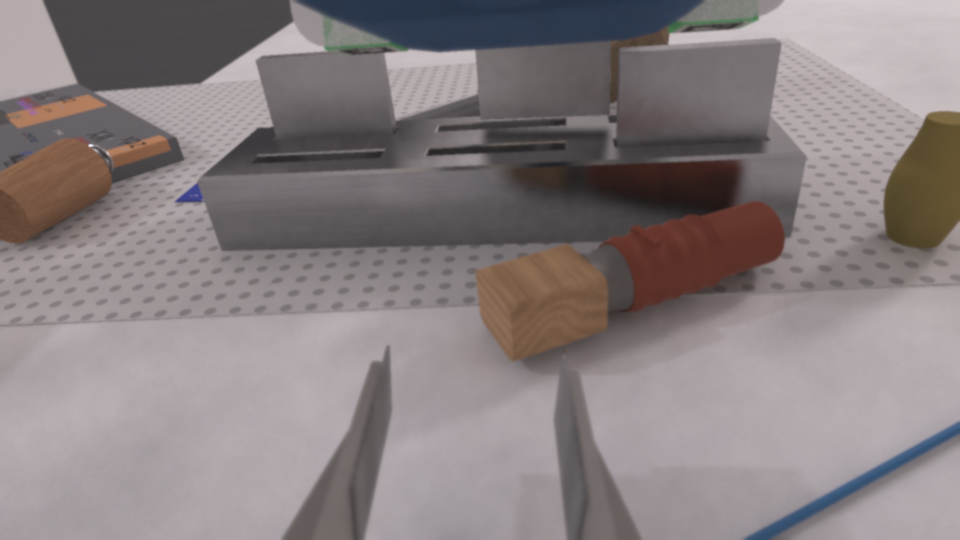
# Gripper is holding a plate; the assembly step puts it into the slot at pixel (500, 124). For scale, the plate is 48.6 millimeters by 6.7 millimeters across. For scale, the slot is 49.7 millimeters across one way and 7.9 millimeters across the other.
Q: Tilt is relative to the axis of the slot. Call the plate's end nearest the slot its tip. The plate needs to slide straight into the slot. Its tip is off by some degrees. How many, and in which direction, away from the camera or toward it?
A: 6 degrees, toward the camera.

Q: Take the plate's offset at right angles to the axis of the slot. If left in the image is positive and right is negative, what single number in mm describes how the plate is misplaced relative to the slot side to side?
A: -17.1 mm

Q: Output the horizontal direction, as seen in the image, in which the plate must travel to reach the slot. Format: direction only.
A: left

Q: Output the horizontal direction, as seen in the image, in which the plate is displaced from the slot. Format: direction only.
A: right

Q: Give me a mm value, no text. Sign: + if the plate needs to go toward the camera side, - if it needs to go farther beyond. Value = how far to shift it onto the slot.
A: -3.4

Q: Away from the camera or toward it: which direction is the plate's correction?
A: Away from the camera.

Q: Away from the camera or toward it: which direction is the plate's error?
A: Toward the camera.
